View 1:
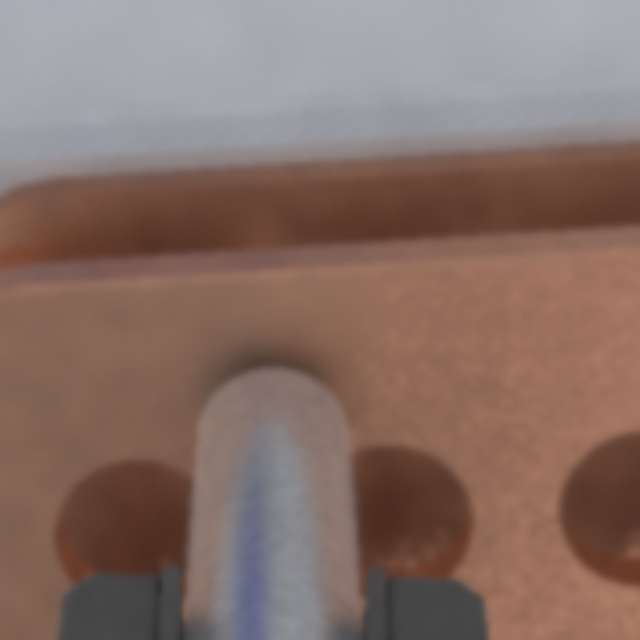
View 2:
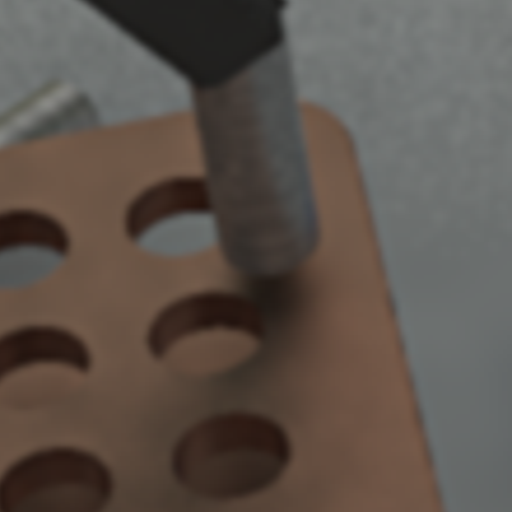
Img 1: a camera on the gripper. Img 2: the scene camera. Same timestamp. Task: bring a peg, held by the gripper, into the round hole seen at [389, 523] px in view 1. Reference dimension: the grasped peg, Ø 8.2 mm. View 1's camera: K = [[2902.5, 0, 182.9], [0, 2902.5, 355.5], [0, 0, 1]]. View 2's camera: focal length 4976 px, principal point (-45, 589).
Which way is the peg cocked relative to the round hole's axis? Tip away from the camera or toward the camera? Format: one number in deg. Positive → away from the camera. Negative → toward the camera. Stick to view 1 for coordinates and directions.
-0.3

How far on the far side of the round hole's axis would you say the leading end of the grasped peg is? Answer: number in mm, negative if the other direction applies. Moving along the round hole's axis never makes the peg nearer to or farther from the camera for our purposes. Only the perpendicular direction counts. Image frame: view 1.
-6.3

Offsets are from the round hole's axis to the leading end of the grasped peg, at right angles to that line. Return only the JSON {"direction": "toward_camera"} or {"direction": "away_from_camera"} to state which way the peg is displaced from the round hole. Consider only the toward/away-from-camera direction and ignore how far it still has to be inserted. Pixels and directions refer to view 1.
{"direction": "toward_camera"}
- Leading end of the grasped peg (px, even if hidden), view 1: (273, 436)
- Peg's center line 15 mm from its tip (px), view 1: (273, 545)
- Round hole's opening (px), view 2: (205, 332)
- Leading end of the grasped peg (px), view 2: (270, 244)
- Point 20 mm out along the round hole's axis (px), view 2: (170, 145)
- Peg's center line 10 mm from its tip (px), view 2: (254, 151)
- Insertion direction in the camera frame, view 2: [0.17, 0.67, 0.72]
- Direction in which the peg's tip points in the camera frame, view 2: [0.17, 0.67, 0.72]
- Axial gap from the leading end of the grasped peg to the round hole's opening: 2.3 mm
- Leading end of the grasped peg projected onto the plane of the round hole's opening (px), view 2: (274, 265)
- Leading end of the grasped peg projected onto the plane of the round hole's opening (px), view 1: (273, 421)

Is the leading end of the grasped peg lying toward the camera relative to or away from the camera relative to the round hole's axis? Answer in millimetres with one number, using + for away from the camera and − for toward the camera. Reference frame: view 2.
6.1

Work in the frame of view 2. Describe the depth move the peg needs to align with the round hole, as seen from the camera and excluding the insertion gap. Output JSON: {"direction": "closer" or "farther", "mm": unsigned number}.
{"direction": "closer", "mm": 6.1}
